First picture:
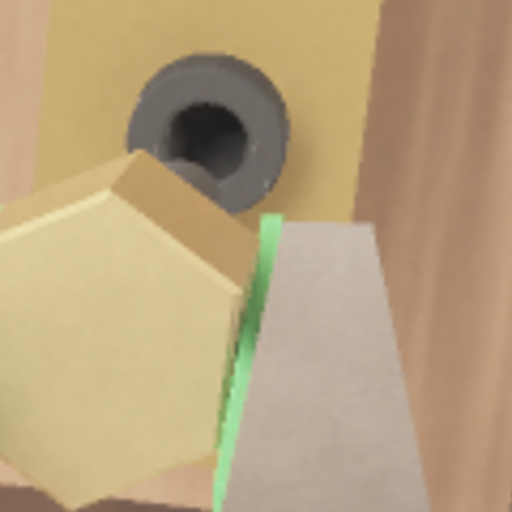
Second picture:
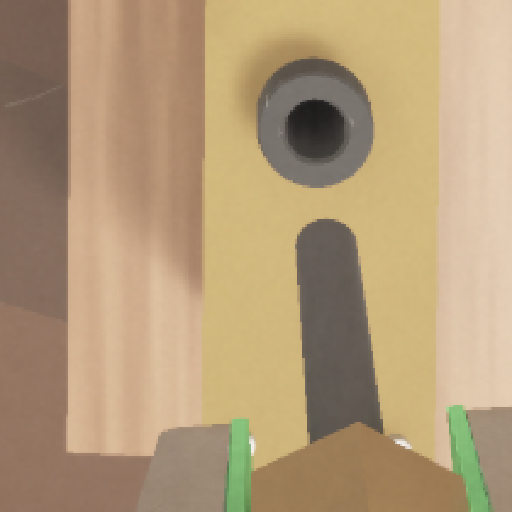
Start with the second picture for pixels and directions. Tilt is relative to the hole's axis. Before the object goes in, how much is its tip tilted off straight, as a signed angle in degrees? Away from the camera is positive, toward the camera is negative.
-9°
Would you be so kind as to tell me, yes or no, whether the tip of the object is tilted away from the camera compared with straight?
No
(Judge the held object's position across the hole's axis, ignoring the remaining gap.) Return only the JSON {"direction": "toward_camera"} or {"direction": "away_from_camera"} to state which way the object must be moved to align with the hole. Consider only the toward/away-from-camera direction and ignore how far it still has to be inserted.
{"direction": "toward_camera"}
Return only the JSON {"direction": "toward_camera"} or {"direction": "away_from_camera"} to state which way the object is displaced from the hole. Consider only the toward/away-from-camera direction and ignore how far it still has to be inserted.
{"direction": "away_from_camera"}
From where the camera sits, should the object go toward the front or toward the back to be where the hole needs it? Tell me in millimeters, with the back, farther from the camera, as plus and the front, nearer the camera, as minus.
-2.7 mm
